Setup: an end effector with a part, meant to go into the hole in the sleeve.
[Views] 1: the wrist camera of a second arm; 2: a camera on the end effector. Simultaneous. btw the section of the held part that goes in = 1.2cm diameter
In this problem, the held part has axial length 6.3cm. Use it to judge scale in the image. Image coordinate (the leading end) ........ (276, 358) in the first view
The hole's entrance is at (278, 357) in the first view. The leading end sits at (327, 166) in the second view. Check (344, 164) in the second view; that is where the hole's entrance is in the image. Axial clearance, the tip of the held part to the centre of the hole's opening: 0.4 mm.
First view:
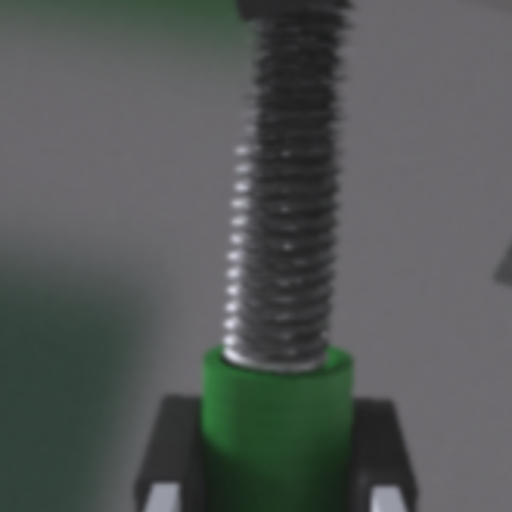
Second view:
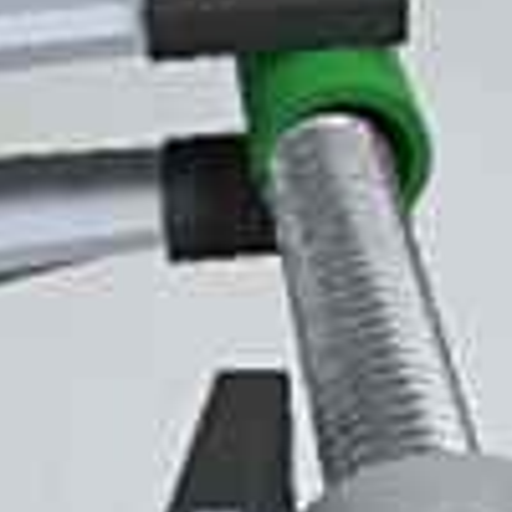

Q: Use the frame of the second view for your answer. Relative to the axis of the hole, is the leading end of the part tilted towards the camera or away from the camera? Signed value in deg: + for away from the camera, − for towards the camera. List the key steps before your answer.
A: If it were straight, the part would be seen about 29° from end-on
It's seen about 32° from end-on
Its back end leans 32 - 29 = 3° away from the camera, so its leading end points towards the camera
Answer: -3
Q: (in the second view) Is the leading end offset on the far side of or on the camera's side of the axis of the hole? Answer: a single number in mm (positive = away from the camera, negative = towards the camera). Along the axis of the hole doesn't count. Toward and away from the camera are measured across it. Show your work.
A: The second view: leading end at (327, 166), hole at (344, 164)
The first view: leading end at (276, 358), hole at (278, 357)
Let g be the gap along the axis, d the offset away from the second view's camera, and s the offset to the right in the second view
s ≈ -1.6 mm
In the second view it looks -0.3 mm out along the axis: 0.49 g + 0.87 d + 0.01 s = -0.3
In the first view it looks 0.0 mm out along the axis: 0.96 g + 0.05 d + 0.26 s = 0.0
Solving: g = 0.5 mm, d = -0.6 mm
Answer: -0.6
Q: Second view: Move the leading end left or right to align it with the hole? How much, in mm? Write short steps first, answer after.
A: Leading end at (327, 166), hole at (344, 164)
Gap along the axis ≈ 0.4 mm
Pushed straight in, it lands at (326, 164)
Its miss has a component of 16.6 px left
Scale that way ≈ 10.55 px/mm
Offset = 16.6 / 10.55 = 1.6 mm
Answer: 1.6 mm right
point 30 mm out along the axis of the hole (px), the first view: (283, 90)
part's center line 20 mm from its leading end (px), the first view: (289, 179)
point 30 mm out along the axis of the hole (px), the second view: (394, 341)
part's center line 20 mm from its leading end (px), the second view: (357, 288)
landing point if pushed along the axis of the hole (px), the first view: (276, 361)
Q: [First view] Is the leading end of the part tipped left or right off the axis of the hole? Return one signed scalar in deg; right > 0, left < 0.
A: -3
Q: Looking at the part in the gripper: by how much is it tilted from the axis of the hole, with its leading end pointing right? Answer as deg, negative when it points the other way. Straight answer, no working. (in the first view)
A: -3
